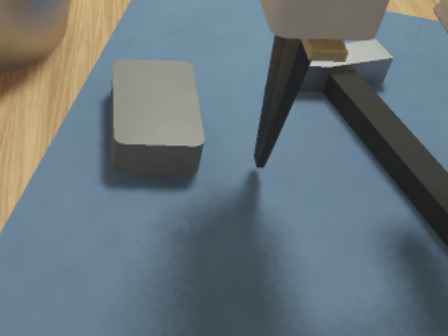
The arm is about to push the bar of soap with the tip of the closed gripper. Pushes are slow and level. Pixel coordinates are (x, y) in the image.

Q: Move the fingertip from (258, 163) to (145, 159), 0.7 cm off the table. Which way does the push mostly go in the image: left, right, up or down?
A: left

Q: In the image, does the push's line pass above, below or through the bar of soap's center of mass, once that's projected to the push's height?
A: Below it

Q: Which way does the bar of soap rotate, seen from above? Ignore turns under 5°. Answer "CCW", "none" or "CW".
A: CW
